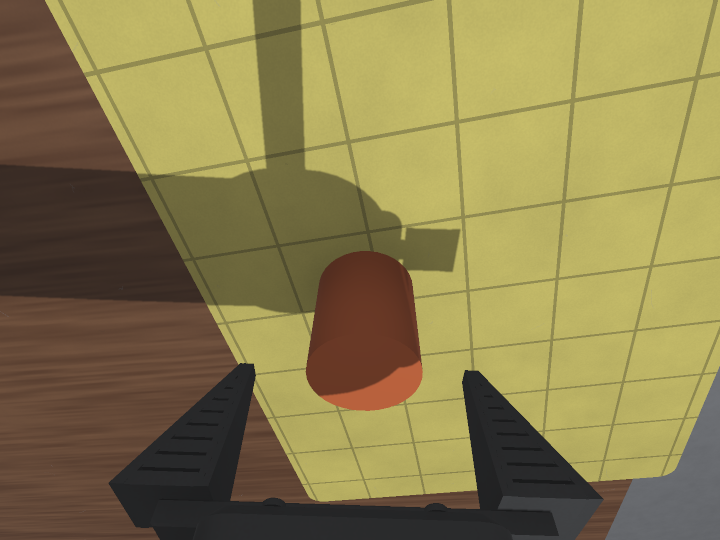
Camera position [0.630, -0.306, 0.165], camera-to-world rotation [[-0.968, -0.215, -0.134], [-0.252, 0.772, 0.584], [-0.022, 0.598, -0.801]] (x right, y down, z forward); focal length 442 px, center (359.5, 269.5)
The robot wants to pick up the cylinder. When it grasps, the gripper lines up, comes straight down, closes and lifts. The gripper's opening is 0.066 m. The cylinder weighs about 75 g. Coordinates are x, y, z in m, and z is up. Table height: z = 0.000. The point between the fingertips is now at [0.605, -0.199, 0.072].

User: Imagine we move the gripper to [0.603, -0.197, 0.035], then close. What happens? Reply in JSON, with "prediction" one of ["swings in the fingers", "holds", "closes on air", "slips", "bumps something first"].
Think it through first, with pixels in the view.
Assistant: Open fingertips: [279, 300] and [449, 305]
Their height above the table: 0.035 m
Way in: clear.
The fingers overlap it by 0.017 m from their tips.
They meet a corner or a slope.
That's too steep for friction to hold.
Answer: {"prediction": "slips"}
